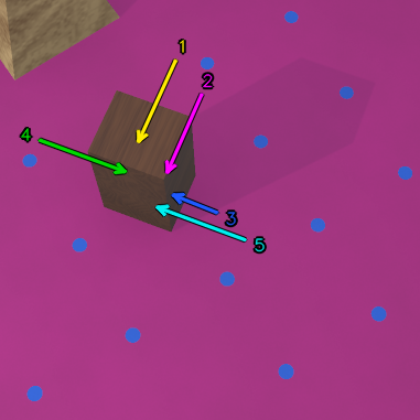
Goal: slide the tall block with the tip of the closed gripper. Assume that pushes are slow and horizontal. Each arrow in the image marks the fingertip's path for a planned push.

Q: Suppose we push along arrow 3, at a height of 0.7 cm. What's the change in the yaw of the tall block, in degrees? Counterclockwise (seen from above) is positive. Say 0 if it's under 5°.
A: 0
